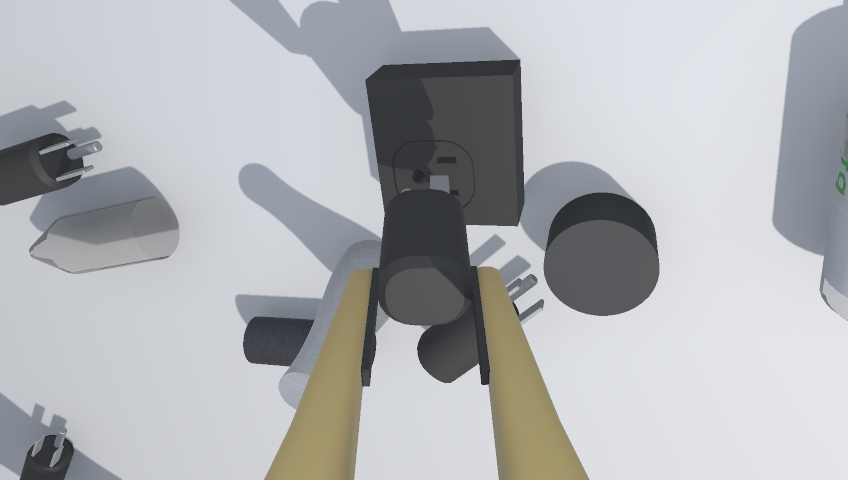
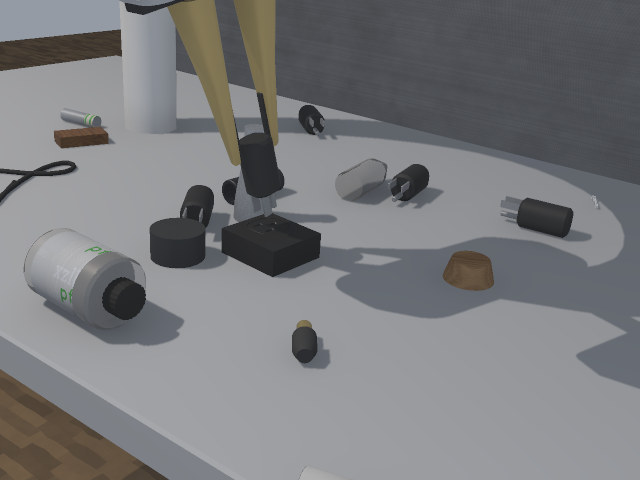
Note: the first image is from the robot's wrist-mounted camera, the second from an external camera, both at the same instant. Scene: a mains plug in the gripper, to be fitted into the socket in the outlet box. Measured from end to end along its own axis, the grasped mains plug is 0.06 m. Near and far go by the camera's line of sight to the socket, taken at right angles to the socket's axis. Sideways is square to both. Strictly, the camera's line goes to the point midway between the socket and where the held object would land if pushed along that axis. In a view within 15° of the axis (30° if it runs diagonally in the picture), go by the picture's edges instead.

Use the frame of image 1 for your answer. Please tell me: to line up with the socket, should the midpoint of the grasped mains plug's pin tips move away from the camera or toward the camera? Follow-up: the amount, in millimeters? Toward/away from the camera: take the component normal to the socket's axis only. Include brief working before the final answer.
Image 1: tip at (424,193), socket at (433,176)
Image 2: tip at (268,210), socket at (268,225)
Let g be the gap along the axis, d the offset away from image 1's camera, and s the offset to the right in image 1
s ≈ 0.3 mm
In image 1 it looks 6.6 mm out along the axis: 0.46 g + 0.89 d = 6.6
In image 2 it looks 11.9 mm out along the axis: 0.92 g + 0.38 d - 0.08 s = 11.9
Solving: g = 12.6 mm, d = 0.9 mm
Answer: Toward, 0.9 mm
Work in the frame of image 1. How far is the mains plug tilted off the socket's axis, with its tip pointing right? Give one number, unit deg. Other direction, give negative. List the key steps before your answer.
Tip at (424,193)
50 mm back along its center line: (424,276)
If it were straight, that would be at (380,268)
The difference has a component of 42.1 px right
At about 3.56 px/mm, that's 42.1 / 3.56 = 11.8 mm
Its rear end leans asin(11.8 / 50) = 14° that way, so its tip points left
Answer: -14
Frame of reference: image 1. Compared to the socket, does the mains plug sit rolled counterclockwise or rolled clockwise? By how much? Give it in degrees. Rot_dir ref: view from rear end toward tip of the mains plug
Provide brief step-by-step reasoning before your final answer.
Across its tip, its midline runs from (400,194) to (448,193)
Matched to the socket, that would run from (400,196) to (447,191)
So it's rolled about 5° clockwise
Answer: Clockwise, 5°
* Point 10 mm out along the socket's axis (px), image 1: (426,188)
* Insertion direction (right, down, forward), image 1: [0.25, -0.49, 0.84]
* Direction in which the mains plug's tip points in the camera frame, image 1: [-0.01, -0.53, 0.85]
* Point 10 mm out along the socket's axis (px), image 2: (268,213)
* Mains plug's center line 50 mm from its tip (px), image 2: (256,150)
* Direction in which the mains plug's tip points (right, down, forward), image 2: [0.14, 0.84, 0.53]
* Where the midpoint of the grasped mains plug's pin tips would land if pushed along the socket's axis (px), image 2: (267,225)
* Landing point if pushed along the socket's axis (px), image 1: (433,179)
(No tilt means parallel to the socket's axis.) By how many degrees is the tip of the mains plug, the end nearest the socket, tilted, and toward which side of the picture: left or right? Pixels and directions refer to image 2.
12° to the right
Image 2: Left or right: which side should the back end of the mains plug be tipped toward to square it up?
Right
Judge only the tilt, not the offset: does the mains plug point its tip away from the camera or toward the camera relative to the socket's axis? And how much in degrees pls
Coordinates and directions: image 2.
Away, 8°
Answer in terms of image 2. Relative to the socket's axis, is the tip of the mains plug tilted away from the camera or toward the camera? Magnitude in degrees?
Away, 8°
